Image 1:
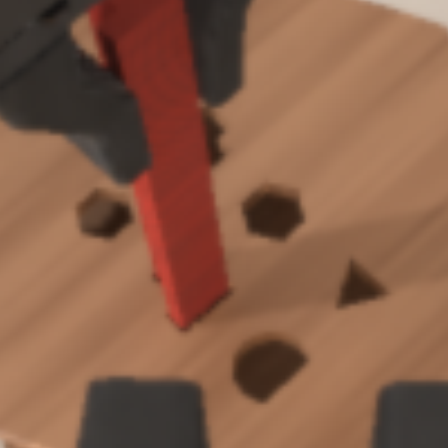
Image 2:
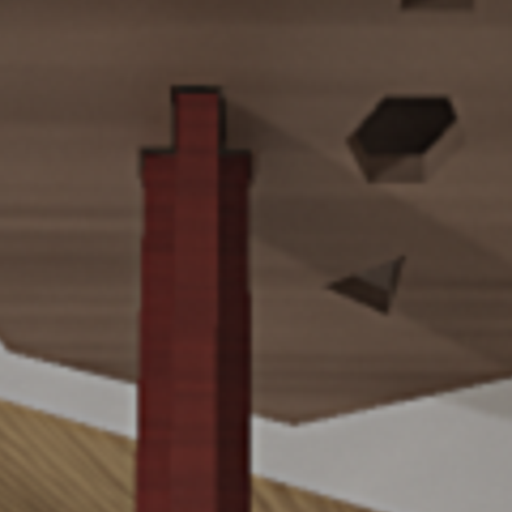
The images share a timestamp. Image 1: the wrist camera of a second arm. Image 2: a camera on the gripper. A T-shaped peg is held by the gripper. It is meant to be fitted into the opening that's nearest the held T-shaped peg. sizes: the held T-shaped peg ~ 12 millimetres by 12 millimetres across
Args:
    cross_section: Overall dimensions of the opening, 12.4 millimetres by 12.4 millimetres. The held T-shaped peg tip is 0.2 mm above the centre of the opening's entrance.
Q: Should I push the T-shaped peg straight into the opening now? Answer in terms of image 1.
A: Yes. It's lined up and straight, so guide it straight in.
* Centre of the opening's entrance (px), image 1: (186, 288)
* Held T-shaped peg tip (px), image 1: (185, 288)
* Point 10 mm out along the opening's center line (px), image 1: (180, 264)
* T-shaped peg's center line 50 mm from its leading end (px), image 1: (153, 146)
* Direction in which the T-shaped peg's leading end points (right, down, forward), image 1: [0.04, 0.33, 0.95]
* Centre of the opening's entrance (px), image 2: (198, 139)
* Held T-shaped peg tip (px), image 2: (197, 140)
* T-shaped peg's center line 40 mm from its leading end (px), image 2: (193, 451)
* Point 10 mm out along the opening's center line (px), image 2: (198, 210)
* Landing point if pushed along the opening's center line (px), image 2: (197, 138)
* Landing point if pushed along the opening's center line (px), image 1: (185, 289)
